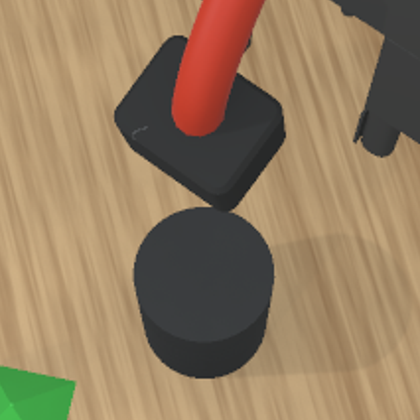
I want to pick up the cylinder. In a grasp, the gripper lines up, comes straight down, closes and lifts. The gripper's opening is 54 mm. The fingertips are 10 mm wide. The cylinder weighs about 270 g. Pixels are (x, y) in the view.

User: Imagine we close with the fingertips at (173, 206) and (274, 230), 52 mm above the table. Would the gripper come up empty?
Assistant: Yes.
